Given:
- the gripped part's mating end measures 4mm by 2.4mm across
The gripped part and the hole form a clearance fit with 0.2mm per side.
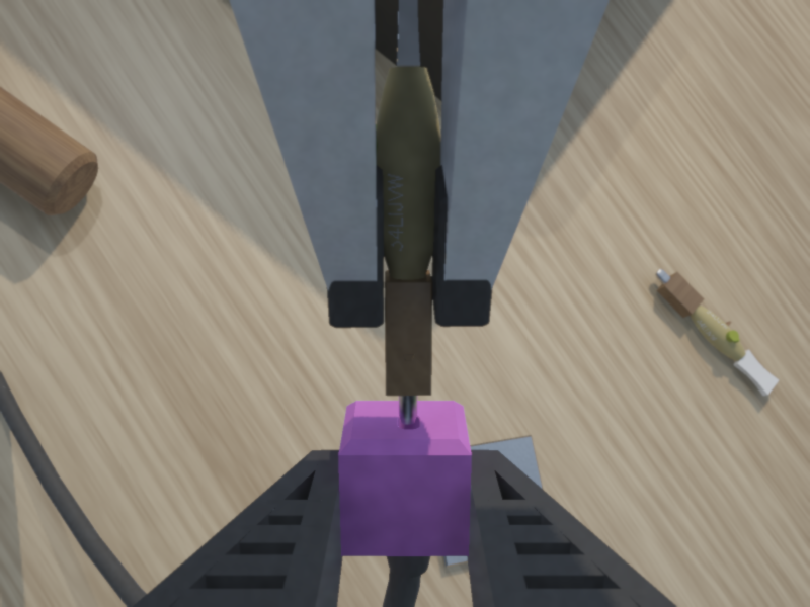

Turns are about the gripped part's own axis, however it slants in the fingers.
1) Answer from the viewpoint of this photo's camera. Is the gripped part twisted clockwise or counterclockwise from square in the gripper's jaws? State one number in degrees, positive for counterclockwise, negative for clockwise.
-1
